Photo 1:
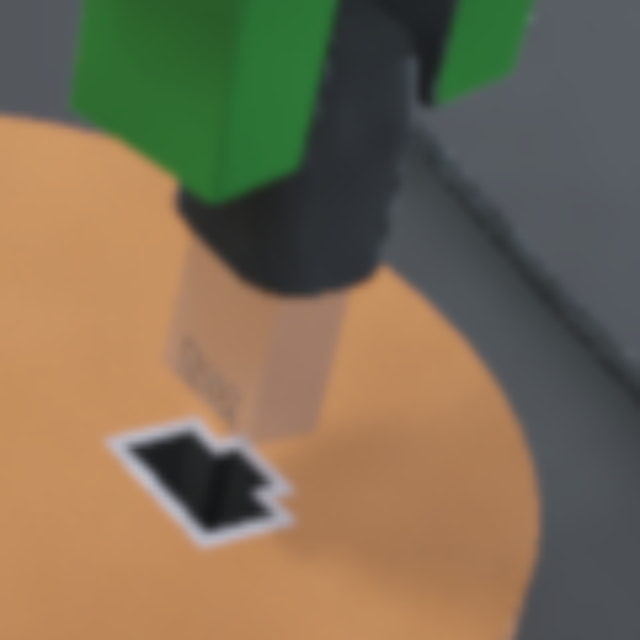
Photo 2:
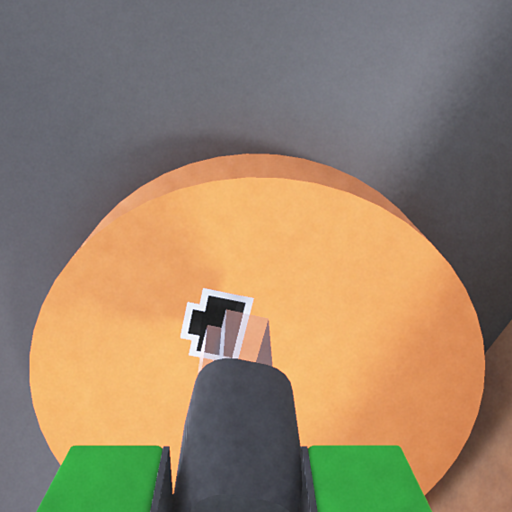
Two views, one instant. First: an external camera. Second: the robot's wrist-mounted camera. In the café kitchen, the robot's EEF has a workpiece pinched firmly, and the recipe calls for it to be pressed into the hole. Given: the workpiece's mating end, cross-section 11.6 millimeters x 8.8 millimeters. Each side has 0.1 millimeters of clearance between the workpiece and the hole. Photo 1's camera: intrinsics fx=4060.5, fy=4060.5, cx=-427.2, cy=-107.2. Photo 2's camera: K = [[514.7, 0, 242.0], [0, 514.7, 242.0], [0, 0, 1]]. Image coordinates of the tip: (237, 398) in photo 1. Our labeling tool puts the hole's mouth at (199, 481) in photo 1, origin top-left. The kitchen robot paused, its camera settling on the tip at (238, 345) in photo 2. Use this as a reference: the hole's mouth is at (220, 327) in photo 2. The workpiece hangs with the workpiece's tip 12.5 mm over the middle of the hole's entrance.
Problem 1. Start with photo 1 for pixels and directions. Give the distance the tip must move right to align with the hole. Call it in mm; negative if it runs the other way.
-1.4
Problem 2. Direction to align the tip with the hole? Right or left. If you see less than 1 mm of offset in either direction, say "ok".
left
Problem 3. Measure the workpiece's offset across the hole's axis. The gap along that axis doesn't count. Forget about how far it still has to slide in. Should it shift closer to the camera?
No
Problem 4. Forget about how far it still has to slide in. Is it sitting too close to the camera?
Yes
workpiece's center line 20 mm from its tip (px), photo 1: (287, 184)
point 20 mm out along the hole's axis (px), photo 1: (246, 278)
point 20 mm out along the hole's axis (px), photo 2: (214, 397)
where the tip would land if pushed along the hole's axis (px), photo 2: (239, 306)
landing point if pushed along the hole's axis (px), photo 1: (208, 524)
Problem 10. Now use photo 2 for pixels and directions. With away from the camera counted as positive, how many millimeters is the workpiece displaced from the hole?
-4.4 mm
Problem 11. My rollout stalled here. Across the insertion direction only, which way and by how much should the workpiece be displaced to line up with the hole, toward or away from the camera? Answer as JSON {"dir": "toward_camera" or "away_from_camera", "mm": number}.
{"dir": "away_from_camera", "mm": 4.4}
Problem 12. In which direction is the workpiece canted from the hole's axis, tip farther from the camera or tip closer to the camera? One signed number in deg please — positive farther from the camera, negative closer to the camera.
0
